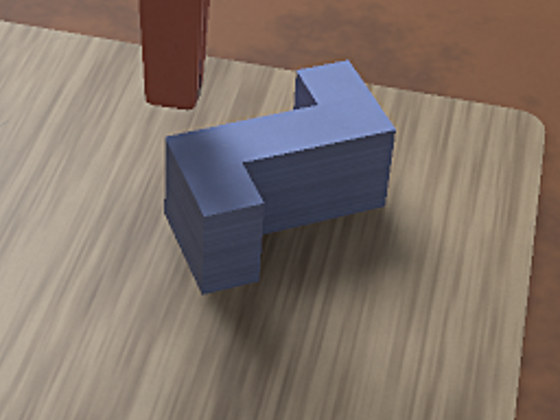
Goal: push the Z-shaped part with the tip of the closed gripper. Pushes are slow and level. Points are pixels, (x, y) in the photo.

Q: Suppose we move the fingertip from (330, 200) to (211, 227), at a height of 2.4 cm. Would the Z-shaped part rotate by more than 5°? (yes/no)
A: yes
